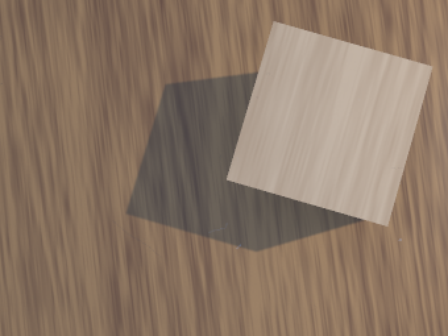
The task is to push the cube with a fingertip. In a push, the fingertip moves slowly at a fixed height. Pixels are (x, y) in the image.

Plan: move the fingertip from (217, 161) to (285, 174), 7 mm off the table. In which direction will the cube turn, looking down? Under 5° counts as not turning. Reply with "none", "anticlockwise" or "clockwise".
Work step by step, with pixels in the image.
In the image, it goes mostly right.
The center of mass is at (330, 134). Projected to the push's height, it's at (330, 140).
The push's line passes below the center of mass.
Pushing right, below the center of mass, turns it counterclockwise.
Answer: anticlockwise
